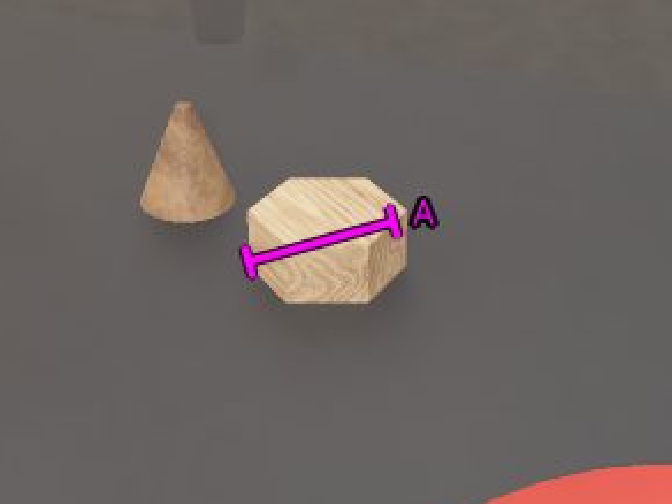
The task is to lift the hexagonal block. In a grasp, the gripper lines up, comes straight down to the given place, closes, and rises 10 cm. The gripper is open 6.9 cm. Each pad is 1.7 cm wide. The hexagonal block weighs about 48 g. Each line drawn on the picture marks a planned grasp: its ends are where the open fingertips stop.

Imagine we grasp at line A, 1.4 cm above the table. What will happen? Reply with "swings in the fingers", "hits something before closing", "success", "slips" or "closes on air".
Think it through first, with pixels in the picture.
Open fingertips: (248, 261) and (393, 221)
Way in: clear.
The fingers overlap it by 1.4 cm from their tips.
Width at the pads: 5.7 cm
Once gripped, the pads press on it head-on.
Weight: about 48 g
Center of mass: (327, 238), 0.1 cm horizontally from the middle of where it's gripped
The pads can hold that.
Answer: success
